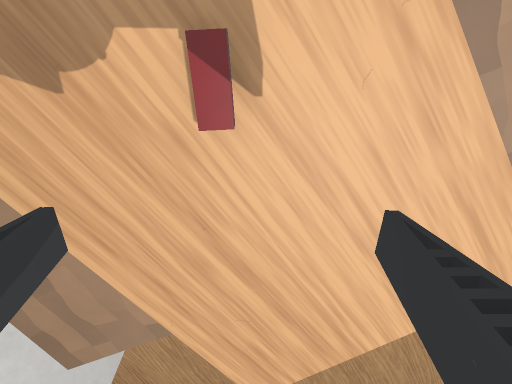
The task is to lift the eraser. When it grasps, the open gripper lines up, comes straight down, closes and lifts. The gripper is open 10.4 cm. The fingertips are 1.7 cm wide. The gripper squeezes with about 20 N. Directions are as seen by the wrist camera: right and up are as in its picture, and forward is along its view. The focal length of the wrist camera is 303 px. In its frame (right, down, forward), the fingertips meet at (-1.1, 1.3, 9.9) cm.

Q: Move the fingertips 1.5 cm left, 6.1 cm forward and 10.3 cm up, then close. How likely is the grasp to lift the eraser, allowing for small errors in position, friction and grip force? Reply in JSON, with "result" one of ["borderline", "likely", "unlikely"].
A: {"result": "likely"}

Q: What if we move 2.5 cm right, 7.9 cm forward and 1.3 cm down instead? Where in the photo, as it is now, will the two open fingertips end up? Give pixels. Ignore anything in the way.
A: (190, 234) and (367, 235)

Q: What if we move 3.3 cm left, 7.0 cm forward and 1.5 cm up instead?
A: (82, 186) and (269, 188)

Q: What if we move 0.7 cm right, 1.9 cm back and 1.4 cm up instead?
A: (41, 185) and (436, 189)

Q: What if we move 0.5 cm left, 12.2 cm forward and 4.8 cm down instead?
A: (162, 275) and (304, 276)
